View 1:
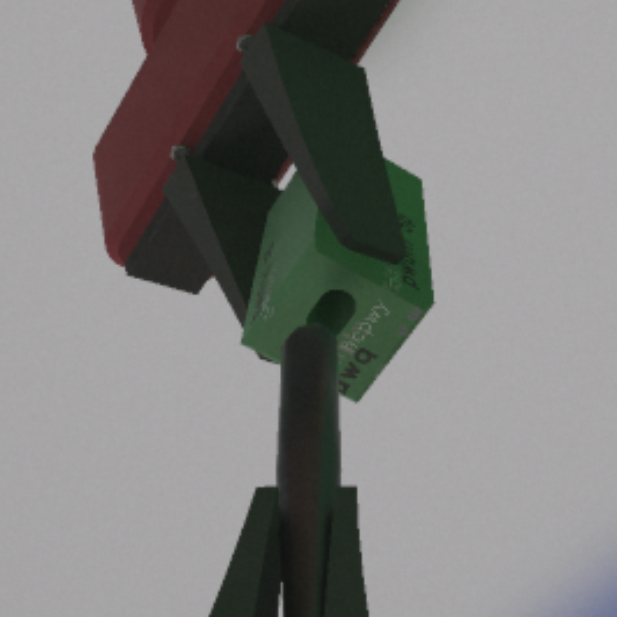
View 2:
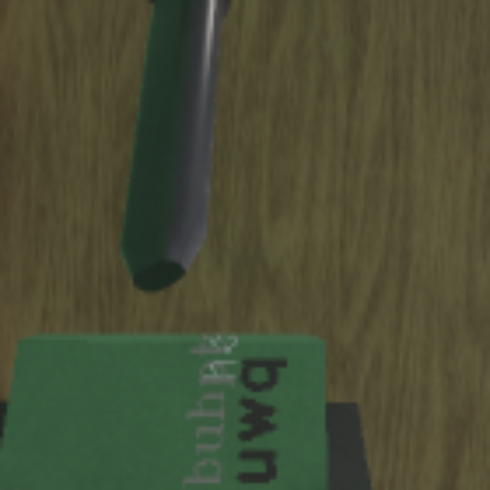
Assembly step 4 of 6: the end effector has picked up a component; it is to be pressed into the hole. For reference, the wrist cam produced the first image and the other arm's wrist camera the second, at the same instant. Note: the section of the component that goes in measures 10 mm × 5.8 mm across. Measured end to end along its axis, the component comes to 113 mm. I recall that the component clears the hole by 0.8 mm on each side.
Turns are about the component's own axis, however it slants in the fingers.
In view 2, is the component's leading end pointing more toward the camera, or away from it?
Toward
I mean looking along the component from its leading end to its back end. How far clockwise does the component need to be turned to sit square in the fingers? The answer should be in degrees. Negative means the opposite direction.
-13
